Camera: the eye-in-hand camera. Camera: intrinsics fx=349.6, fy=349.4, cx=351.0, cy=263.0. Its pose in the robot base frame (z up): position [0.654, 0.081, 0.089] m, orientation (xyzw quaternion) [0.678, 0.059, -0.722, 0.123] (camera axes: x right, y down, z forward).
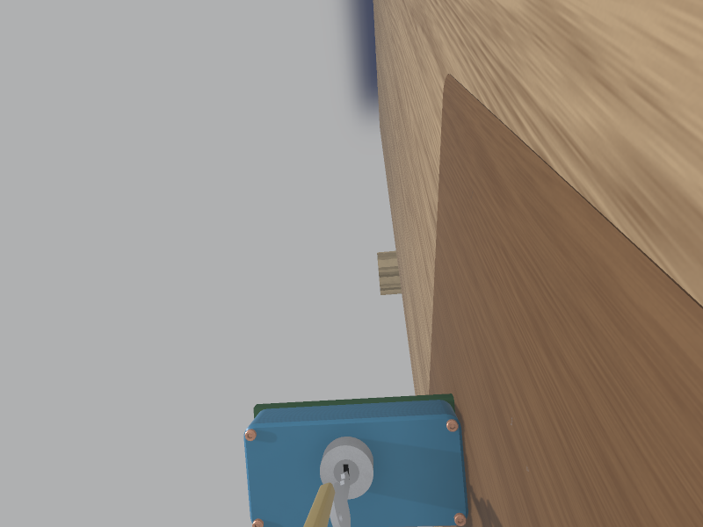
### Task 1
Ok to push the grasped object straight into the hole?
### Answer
Not yet. Turn the grasped object 17° clockwise, as seen from its rear end. Then slide it straight in.

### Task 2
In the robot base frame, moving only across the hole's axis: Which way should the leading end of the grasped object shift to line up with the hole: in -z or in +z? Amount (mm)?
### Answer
0.0 mm

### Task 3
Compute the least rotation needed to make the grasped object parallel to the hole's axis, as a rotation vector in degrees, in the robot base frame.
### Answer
[0, 1, -2]

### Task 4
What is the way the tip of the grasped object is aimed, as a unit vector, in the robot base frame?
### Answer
[-0.96, -0.29, -0.02]
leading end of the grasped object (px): (346, 473)
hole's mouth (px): (346, 472)
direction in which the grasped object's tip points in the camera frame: [0.10, 0.03, 0.99]
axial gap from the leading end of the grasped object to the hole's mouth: 1.4 mm
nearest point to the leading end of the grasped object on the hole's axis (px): (346, 473)
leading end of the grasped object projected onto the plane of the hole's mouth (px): (346, 472)
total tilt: 3°
